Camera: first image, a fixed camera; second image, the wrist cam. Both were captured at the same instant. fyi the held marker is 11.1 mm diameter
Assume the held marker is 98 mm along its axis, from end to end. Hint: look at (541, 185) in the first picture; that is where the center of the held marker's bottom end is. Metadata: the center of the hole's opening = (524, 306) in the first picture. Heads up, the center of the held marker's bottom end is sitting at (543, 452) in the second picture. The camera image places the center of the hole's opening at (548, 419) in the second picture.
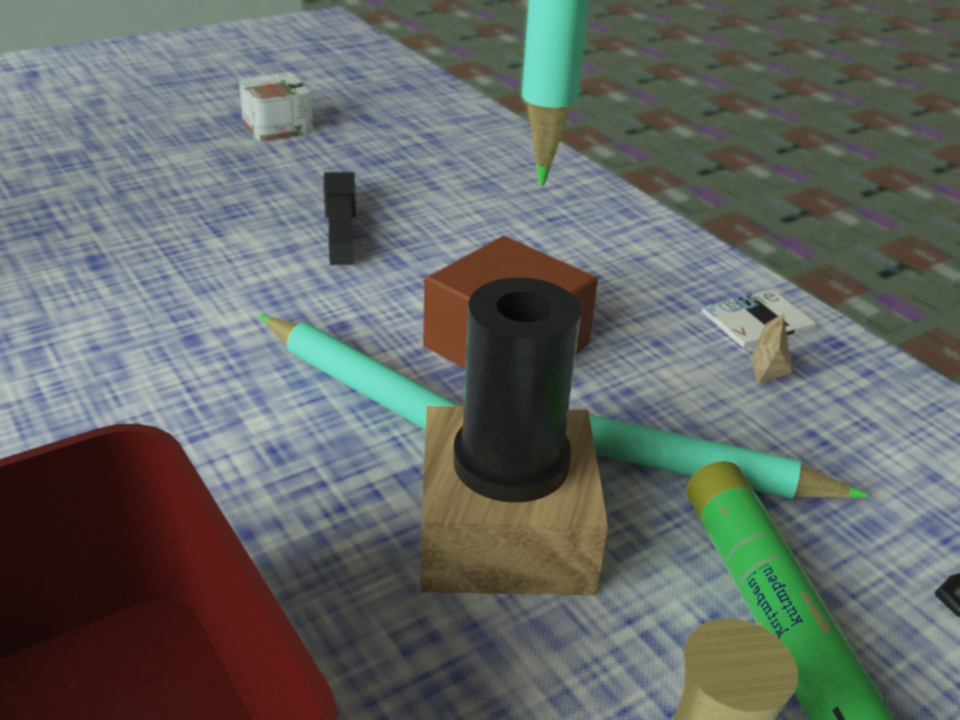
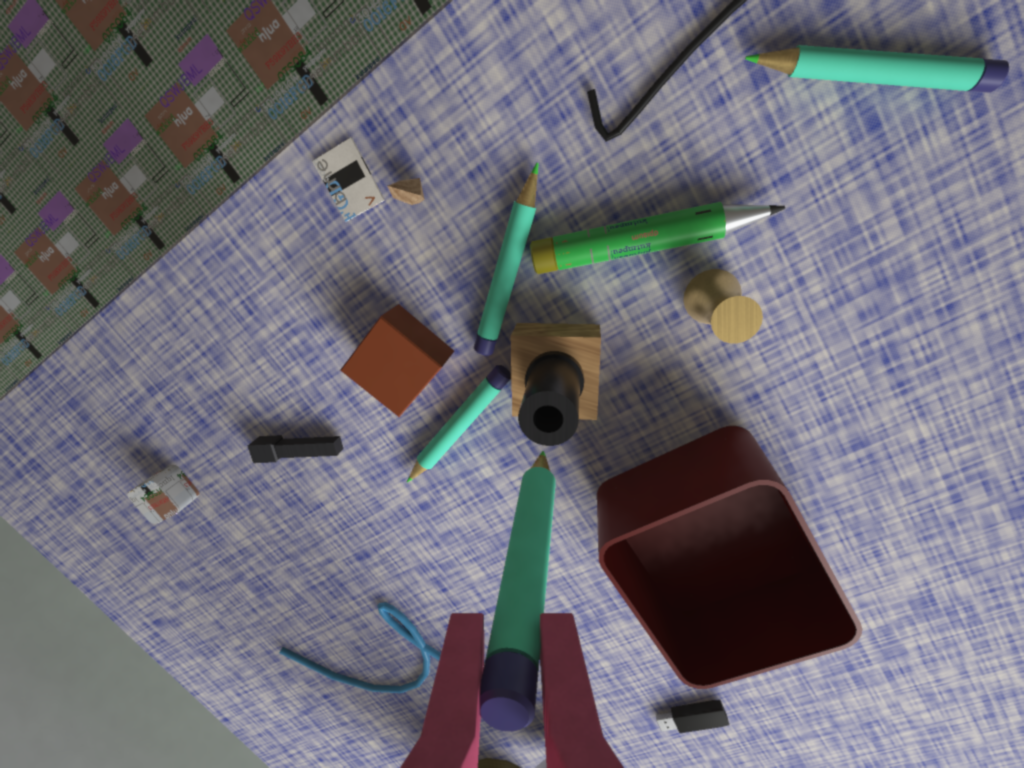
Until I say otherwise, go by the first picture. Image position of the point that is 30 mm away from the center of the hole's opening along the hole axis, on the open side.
(534, 186)

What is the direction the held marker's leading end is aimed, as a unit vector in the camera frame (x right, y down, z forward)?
[-0.05, 0.81, 0.59]

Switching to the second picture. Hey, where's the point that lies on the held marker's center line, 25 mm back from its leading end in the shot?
(537, 491)

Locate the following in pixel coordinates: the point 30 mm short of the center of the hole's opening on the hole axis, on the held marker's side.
(542, 455)

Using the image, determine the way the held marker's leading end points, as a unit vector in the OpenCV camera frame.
[0.13, -0.37, 0.92]

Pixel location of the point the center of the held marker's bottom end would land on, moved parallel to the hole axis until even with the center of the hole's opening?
(548, 416)

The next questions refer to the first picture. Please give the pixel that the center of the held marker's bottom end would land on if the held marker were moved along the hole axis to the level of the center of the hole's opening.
(530, 307)

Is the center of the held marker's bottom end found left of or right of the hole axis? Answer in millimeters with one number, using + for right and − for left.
1.4

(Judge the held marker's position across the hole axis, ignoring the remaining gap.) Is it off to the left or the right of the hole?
right

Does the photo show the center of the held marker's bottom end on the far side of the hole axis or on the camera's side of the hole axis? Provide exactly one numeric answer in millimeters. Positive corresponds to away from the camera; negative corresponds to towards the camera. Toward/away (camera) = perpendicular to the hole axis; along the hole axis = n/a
-0.2
